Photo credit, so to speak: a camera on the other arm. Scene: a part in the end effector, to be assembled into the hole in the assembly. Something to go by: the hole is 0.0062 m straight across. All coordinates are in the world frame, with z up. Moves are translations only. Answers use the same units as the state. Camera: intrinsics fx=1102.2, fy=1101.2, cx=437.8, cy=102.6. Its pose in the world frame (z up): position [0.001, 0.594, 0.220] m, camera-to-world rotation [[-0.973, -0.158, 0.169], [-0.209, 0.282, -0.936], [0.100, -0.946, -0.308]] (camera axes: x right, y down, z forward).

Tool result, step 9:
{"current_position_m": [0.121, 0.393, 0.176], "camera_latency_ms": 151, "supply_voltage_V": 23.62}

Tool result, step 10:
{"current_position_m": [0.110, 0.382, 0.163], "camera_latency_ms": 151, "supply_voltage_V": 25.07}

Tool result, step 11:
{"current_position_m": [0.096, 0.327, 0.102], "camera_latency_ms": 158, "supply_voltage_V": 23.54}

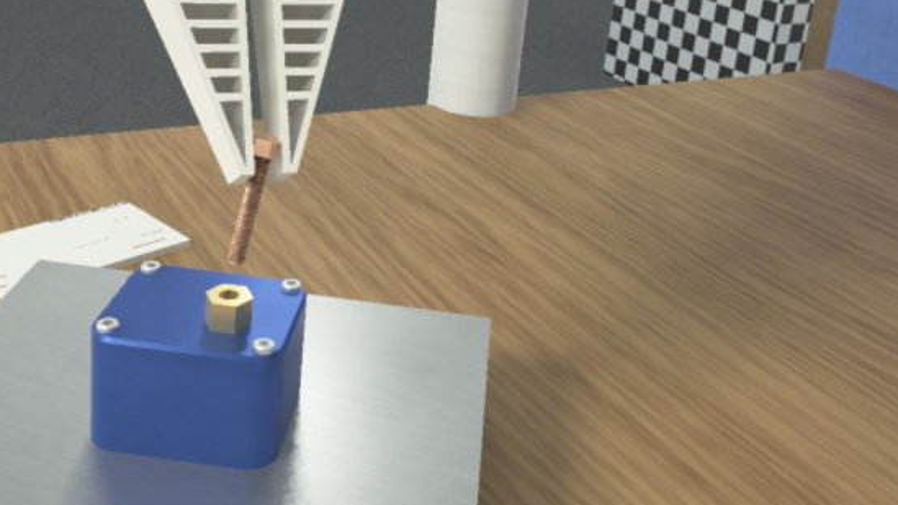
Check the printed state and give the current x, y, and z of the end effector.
[0.096, 0.327, 0.102]
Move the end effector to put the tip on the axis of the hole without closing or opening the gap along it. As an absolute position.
[0.097, 0.329, 0.102]
